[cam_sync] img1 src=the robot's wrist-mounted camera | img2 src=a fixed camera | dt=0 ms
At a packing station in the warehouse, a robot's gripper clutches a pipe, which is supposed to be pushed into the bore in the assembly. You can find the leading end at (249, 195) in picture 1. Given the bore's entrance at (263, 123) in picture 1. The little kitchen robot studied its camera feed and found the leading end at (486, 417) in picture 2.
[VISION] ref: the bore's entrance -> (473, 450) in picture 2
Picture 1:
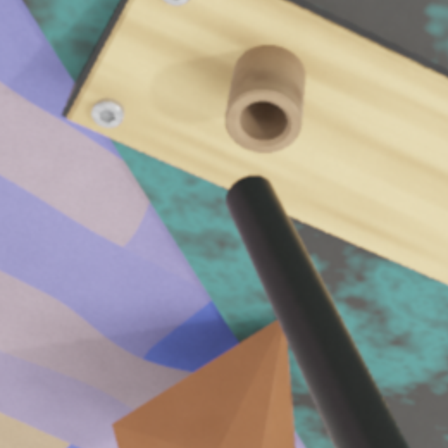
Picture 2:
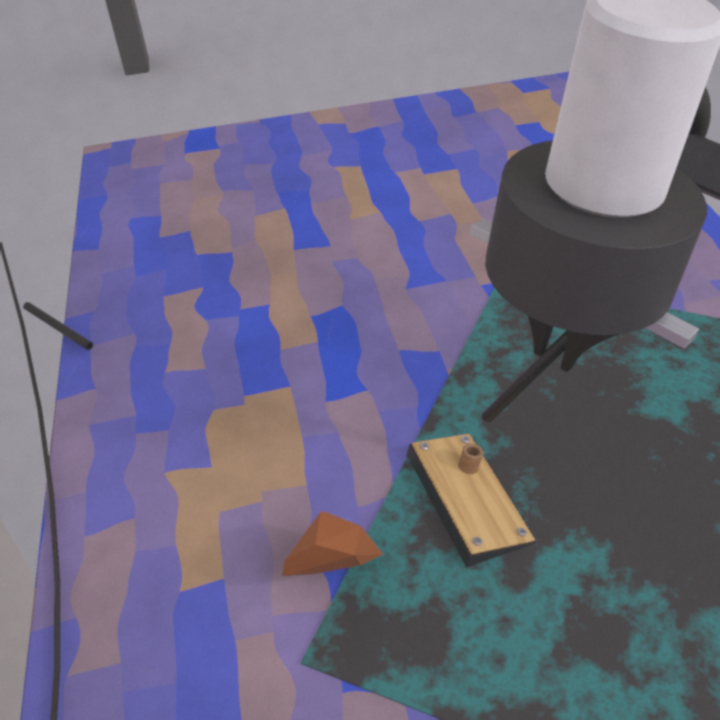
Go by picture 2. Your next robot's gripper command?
Swing the pipe's rear end 20.3° left and 6.1° farther from the camera, pivoting on its leading end. Move the pipe 1.9 mm left and 3.9 mm closer to the camera. Then slide it straight in.
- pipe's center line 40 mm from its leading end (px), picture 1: (356, 415)
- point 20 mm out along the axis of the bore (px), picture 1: (251, 209)
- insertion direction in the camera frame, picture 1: [0.01, -0.46, 0.89]
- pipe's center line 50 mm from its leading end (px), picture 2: (539, 365)
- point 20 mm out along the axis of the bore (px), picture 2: (481, 424)
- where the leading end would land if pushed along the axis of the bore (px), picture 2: (477, 446)
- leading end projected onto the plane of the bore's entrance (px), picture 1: (263, 99)

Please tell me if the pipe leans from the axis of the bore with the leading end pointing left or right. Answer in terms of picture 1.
left

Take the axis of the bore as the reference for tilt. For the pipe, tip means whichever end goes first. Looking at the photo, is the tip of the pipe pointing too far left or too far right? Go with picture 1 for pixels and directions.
It's pointing too far left.
